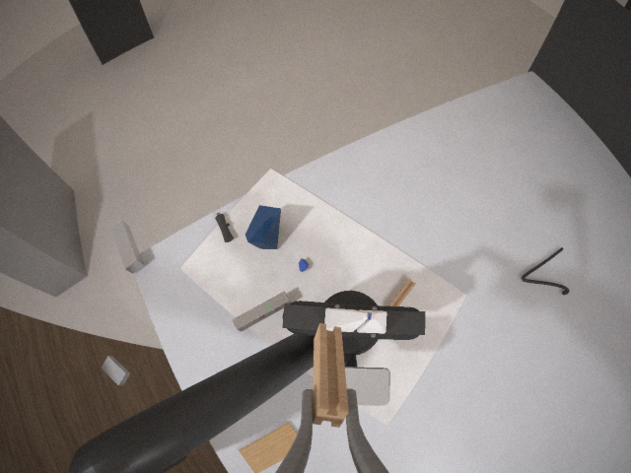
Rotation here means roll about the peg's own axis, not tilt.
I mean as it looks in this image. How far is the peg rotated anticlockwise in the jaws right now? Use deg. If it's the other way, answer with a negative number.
-15
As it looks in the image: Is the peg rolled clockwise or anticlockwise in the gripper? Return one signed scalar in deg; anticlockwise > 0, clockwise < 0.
-15
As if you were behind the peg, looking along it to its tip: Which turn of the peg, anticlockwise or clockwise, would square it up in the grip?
Anticlockwise
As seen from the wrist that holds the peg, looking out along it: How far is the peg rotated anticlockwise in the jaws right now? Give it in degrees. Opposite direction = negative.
-15
